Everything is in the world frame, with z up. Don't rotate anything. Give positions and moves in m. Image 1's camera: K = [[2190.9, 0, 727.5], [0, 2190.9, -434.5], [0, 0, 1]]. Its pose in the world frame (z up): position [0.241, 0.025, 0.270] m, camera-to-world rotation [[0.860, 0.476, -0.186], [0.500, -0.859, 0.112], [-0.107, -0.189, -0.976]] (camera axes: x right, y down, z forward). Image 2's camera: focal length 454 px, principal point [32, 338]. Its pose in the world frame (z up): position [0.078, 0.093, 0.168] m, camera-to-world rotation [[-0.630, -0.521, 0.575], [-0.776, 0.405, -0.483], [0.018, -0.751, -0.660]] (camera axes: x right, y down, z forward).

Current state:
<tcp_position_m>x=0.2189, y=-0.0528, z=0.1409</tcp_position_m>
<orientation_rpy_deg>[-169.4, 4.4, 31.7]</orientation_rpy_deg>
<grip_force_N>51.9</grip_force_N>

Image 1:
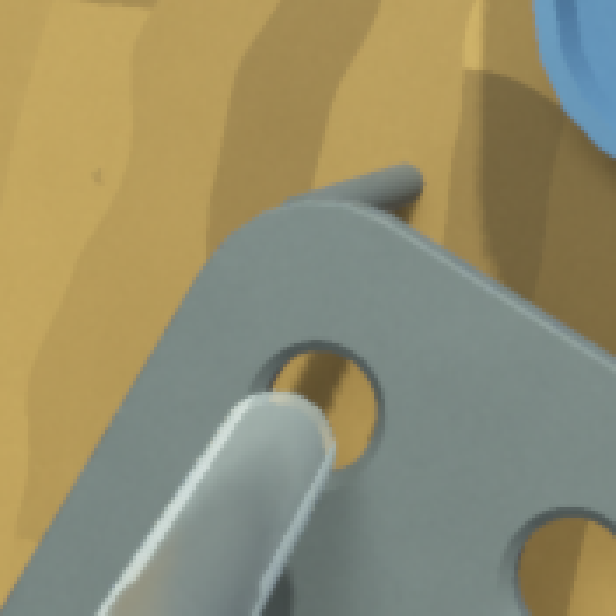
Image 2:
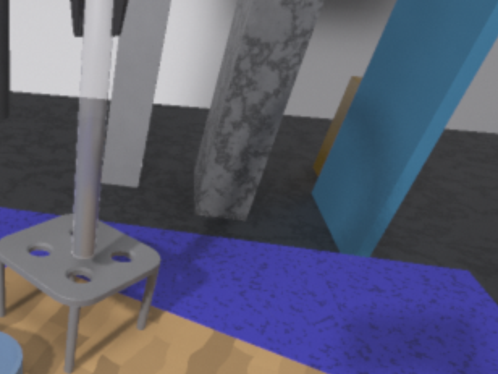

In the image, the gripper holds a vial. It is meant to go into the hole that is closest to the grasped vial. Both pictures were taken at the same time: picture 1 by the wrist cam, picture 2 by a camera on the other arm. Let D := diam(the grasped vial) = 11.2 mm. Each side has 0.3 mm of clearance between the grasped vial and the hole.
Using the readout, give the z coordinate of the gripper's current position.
0.1409
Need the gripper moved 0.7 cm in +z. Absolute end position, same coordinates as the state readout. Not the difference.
x=0.2189, y=-0.0528, z=0.1479
